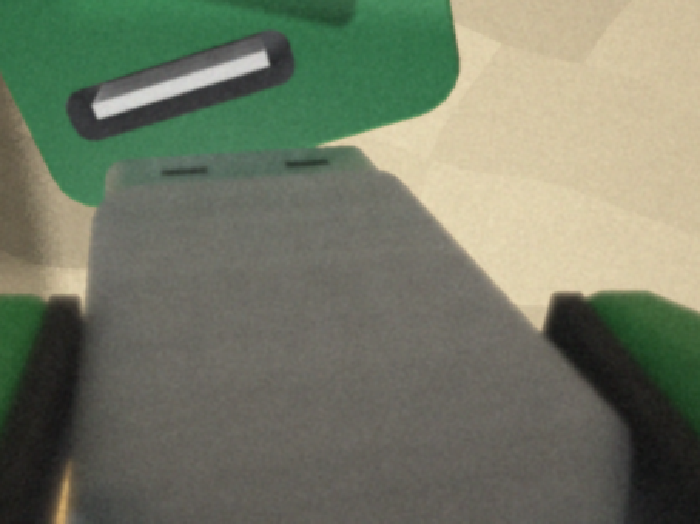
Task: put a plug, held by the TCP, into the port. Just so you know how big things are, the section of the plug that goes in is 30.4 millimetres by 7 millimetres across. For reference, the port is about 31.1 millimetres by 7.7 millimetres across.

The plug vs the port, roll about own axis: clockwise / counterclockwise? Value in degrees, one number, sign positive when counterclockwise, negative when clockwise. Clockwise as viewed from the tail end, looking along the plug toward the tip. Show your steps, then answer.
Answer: Across its tip, its midline runs from (106, 187) to (364, 170)
Matched to the port, that would run from (116, 222) to (362, 134)
So it's rolled about 18° clockwise
Final answer: -18
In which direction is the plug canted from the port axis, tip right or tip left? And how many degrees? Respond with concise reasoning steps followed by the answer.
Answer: Tip at (239, 178)
30 mm back along its center line: (308, 357)
If it were straight, that would be at (251, 368)
The difference has a component of 56.6 px right
At about 13.62 px/mm, that's 56.6 / 13.62 = 4.2 mm
Its tail end leans asin(4.2 / 30) = 8° that way, so its tip points left
Final answer: left, 8 deg
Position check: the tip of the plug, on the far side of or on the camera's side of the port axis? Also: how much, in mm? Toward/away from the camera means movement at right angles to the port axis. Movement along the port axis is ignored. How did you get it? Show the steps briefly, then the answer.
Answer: Tip at (239, 178), port at (179, 87)
Gap along the axis ≈ 14.0 mm
Pushed straight in, it lands at (236, 131)
Its miss has a component of 40.7 px away from the camera
Scale that way ≈ 6.95 px/mm
Offset = 40.7 / 6.95 = 5.9 mm
Final answer: far side, 5.9 mm
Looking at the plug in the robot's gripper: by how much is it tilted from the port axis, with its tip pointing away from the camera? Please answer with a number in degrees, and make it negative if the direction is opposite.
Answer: 2
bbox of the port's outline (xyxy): [67, 31, 293, 139]
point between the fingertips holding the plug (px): (313, 334)
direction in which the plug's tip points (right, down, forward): [-0.15, -0.40, 0.90]
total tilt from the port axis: 8 deg
